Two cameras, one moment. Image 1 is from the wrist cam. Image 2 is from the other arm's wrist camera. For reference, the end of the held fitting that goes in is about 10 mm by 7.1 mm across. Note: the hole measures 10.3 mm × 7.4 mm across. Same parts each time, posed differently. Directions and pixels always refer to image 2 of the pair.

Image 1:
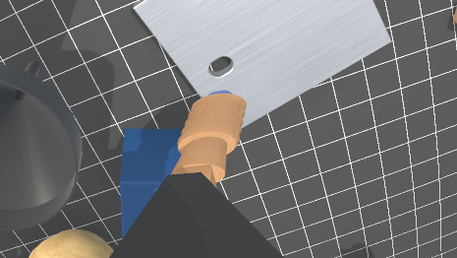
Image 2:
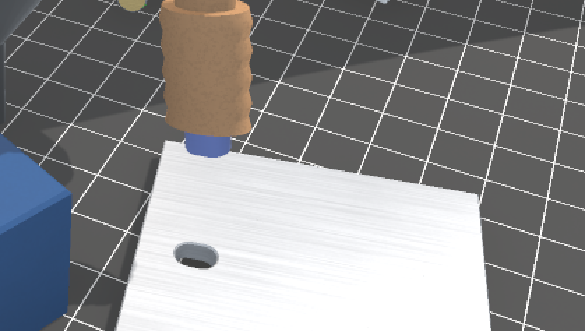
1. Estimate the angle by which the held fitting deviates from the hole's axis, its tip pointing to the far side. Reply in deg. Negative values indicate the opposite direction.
-9
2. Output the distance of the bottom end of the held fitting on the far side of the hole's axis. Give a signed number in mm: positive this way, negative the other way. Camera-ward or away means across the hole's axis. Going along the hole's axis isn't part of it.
3
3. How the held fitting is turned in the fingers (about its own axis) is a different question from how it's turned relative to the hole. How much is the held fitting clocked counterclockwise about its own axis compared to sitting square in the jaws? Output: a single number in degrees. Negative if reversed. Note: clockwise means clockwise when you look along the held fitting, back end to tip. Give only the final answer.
11
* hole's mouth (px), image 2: x=196, y=255
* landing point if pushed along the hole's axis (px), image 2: x=188, y=244

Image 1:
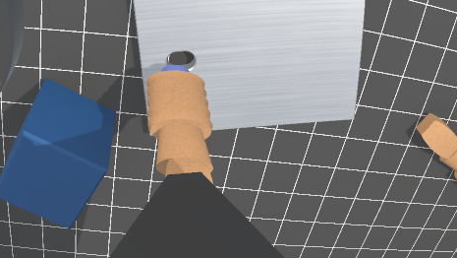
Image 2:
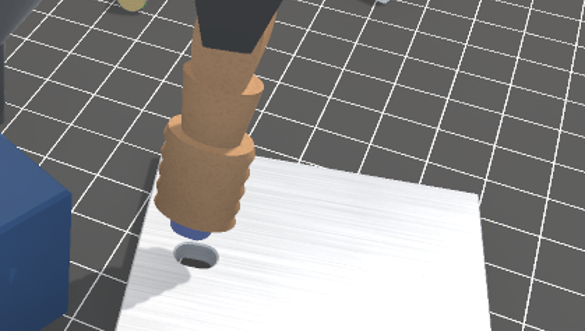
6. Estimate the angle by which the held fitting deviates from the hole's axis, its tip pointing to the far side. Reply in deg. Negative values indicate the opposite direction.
8
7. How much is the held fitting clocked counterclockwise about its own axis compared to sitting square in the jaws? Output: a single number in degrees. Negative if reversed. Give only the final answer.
-10
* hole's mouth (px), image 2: x=196, y=255
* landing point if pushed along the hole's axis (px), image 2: x=185, y=253

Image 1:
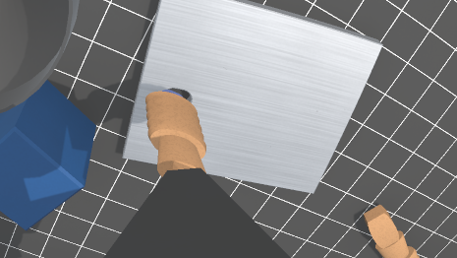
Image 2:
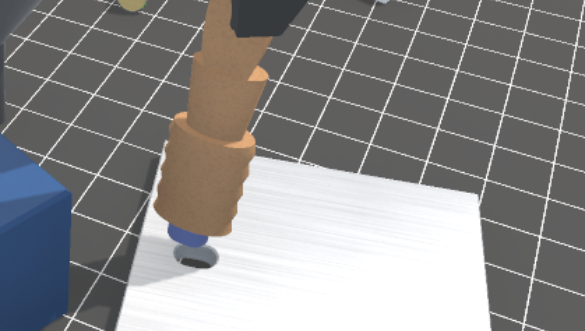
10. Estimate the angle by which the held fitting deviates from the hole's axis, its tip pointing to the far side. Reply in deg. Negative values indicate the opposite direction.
-3
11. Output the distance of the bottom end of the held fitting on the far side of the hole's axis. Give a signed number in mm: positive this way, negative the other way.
1
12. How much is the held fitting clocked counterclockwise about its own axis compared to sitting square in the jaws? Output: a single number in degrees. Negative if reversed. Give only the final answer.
-32
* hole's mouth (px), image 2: x=196, y=255
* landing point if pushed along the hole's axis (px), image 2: x=184, y=248
